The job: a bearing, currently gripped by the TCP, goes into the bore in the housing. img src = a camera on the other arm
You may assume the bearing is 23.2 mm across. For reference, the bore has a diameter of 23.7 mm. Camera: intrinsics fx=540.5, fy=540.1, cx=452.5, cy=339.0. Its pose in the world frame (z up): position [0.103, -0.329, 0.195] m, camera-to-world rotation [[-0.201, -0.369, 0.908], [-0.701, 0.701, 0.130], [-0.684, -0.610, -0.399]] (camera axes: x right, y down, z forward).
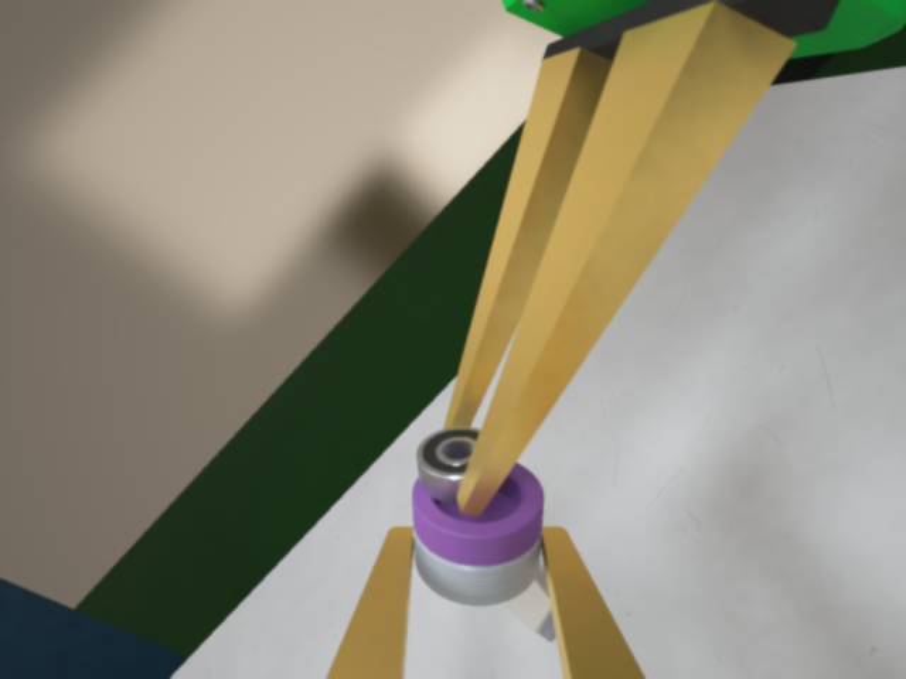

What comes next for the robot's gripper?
Tilt the bearing's back end 4° to the right and 3° away from the viewer, pivoting on its leading end. Shift the bearing 5 mm to the right and 5 mm toward the viewer. Then slide it straight in.
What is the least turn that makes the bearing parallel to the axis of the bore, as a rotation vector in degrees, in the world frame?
[4, 1, 1]
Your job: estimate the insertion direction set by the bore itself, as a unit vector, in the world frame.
[0.00, 0.69, -0.72]
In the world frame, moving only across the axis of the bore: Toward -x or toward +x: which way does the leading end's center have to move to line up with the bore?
-x
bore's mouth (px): (477, 490)
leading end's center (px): (460, 474)
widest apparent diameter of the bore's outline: 88 px
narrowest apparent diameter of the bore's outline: 56 px
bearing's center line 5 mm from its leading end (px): (459, 459)
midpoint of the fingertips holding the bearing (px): (457, 473)
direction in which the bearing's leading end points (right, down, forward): [0.08, 0.90, 0.42]
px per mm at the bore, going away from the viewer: 2.3
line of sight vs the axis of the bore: 52°
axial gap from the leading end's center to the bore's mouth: 1 mm
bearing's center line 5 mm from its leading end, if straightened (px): (460, 459)
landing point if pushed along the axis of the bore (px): (460, 477)
